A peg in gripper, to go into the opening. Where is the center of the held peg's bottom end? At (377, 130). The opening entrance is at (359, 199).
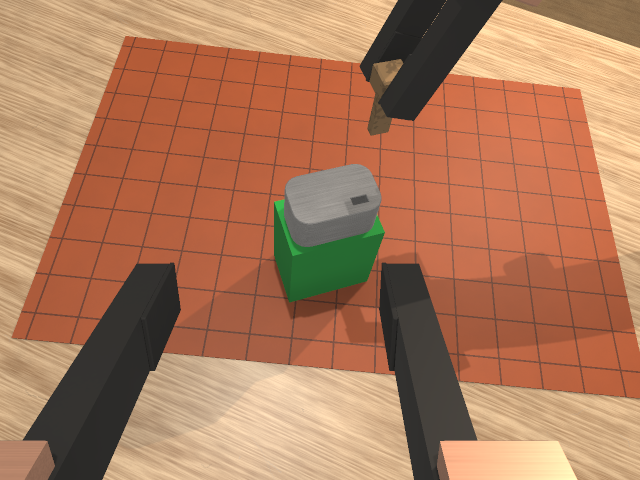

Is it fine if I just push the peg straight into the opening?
Yes. It's lined up and straight, so guide it straight in.

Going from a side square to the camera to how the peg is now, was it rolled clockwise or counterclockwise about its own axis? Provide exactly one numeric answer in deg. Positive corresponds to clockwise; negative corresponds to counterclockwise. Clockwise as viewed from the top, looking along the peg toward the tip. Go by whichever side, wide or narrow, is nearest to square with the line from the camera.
-32
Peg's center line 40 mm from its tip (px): (392, 73)
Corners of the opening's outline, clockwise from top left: (350, 198), (365, 194), (368, 201), (353, 205)
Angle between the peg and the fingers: 23°
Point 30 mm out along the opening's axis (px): (366, 171)
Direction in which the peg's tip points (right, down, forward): [-0.08, 0.49, 0.87]
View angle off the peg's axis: 42°
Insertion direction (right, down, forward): [-0.08, 0.49, 0.87]
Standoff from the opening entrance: 67 mm
